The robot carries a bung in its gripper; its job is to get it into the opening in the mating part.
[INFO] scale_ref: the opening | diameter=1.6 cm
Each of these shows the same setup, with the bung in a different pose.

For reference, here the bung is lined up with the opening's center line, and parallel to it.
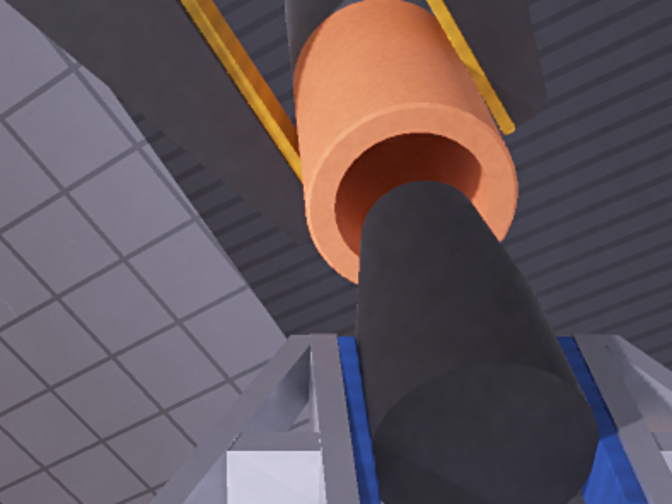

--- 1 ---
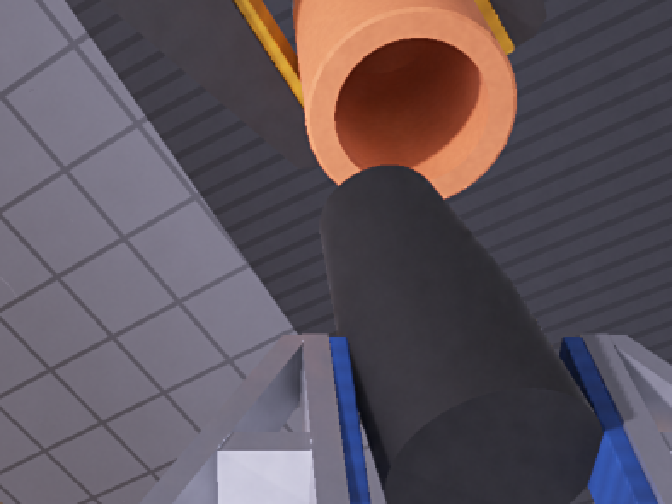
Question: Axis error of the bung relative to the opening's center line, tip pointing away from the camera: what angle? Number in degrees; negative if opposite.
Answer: -9

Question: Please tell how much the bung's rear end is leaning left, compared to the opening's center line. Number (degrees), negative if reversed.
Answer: -7

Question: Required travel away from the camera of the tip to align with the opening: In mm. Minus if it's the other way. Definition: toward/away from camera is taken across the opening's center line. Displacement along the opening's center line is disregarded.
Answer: -3.7

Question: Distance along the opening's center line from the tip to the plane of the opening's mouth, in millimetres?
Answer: 13.0 mm
